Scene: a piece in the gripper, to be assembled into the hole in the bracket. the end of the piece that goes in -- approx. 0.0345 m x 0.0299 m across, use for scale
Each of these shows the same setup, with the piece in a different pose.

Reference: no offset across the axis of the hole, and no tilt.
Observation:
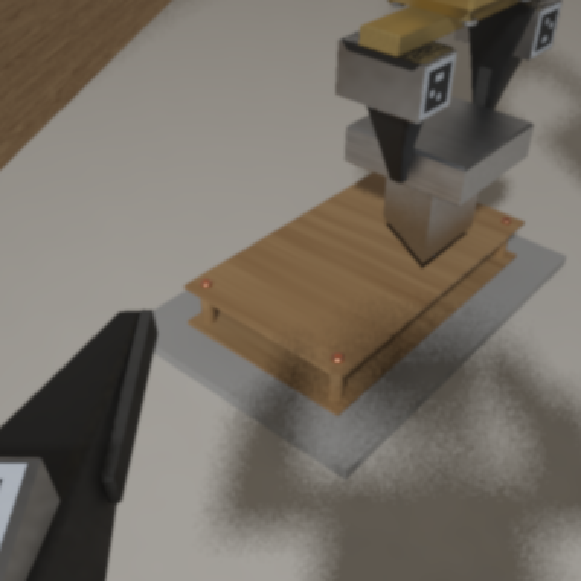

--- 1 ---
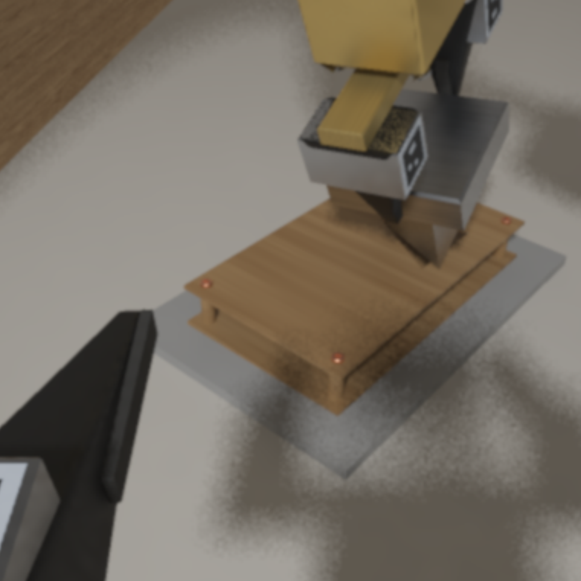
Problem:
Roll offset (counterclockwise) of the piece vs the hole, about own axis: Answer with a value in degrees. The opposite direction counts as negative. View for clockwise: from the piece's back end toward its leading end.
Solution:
12
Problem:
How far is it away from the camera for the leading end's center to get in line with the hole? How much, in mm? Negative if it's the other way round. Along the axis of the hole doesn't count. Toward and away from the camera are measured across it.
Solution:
2
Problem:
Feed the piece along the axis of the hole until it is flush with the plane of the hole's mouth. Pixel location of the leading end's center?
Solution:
(428, 242)

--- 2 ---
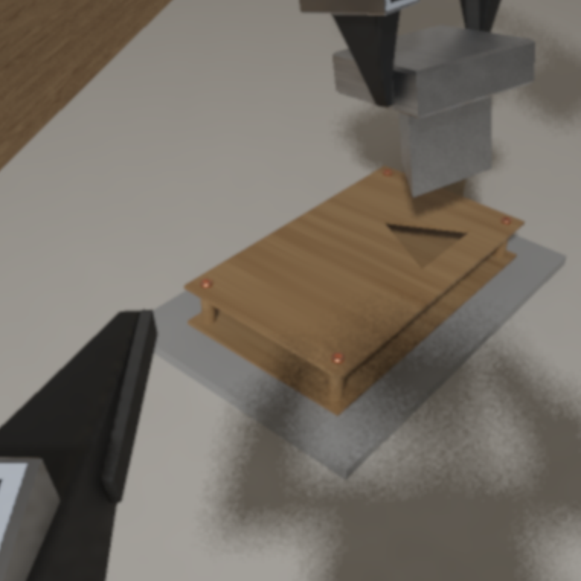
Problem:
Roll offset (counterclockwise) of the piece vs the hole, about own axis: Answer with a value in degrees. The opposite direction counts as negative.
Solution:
-19
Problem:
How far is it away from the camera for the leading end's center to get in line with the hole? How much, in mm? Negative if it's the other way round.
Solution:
2
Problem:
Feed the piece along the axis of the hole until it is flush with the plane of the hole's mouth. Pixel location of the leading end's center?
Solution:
(425, 242)

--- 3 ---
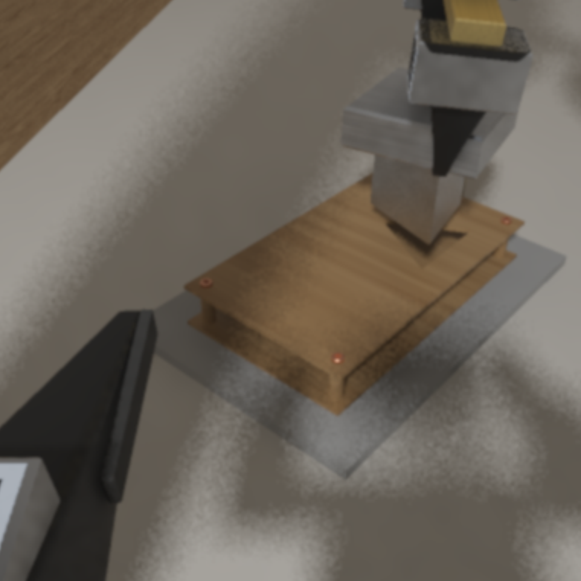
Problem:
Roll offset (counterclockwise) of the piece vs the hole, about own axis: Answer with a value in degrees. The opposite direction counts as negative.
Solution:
13
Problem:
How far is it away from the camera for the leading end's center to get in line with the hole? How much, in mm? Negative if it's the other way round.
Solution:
3
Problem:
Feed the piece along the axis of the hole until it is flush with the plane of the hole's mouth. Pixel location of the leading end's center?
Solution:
(416, 242)

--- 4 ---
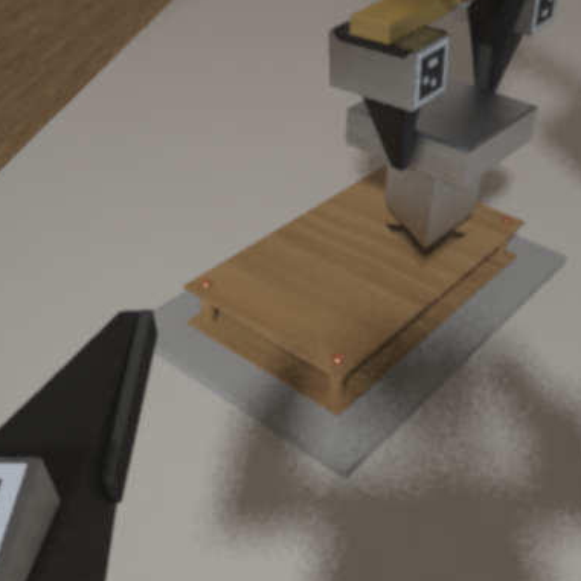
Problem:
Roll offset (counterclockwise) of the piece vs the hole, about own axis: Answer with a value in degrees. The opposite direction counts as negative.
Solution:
0
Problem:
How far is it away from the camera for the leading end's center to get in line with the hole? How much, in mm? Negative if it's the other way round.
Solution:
0
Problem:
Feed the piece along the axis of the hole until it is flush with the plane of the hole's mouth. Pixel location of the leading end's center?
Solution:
(424, 238)

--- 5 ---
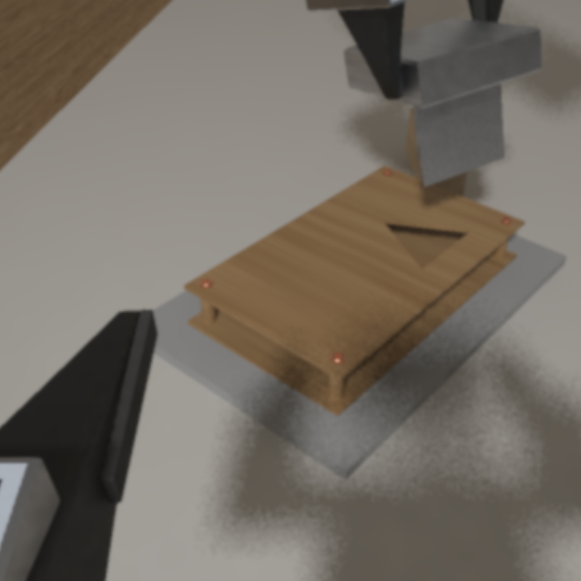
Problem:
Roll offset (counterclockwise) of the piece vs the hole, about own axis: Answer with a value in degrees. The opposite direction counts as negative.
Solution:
-23
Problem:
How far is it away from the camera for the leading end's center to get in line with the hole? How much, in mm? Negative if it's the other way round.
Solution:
-5
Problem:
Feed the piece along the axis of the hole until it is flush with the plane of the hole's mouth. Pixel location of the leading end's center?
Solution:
(437, 233)

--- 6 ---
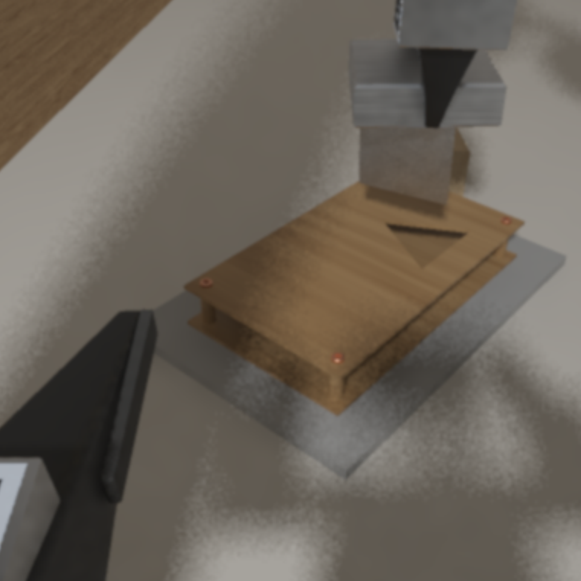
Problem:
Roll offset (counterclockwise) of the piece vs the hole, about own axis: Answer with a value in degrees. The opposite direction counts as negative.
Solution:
40
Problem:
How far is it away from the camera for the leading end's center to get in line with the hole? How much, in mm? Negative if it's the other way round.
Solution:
-2
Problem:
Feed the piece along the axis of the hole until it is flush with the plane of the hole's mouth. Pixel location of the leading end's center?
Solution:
(407, 233)

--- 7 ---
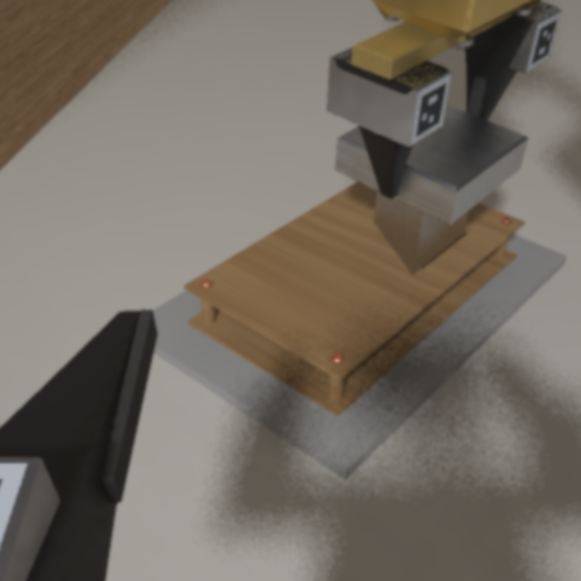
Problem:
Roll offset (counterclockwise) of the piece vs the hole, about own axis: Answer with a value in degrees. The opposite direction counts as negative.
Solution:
0
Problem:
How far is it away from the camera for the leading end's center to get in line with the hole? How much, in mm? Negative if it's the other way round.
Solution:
5
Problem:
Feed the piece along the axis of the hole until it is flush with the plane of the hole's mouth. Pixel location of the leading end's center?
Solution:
(416, 245)
